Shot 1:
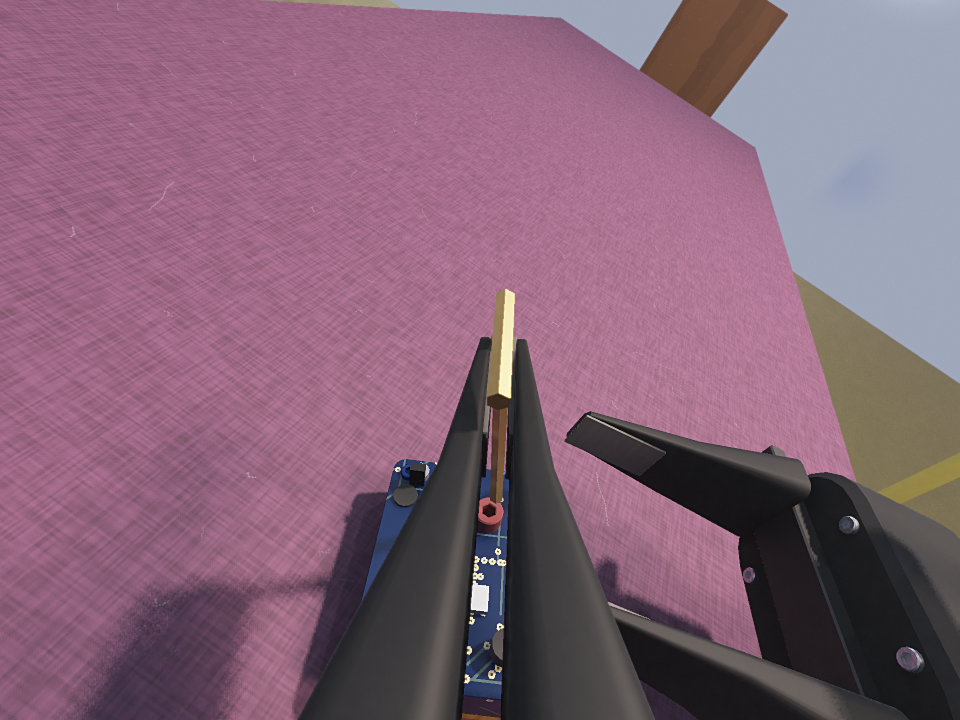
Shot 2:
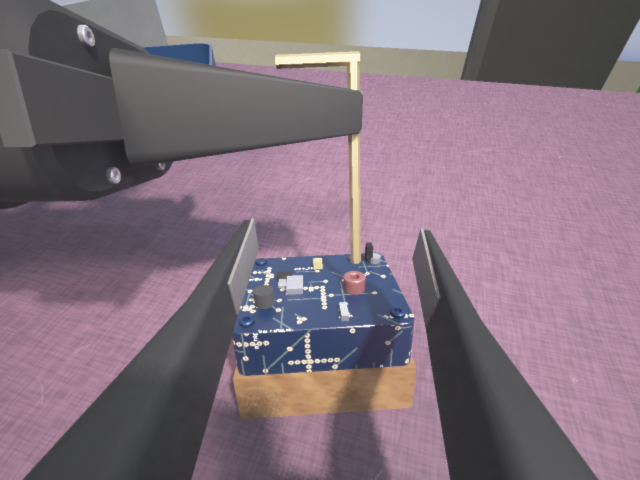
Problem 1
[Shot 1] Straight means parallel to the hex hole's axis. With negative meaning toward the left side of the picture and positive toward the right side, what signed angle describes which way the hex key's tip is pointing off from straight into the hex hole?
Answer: +6°
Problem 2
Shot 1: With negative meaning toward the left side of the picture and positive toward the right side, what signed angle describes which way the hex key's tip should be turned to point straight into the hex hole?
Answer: -6°
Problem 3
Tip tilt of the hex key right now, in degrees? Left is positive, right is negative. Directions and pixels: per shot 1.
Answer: -6°
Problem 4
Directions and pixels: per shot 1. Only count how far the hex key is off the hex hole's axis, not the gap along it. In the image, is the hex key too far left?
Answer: No
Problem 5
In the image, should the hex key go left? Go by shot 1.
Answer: Yes
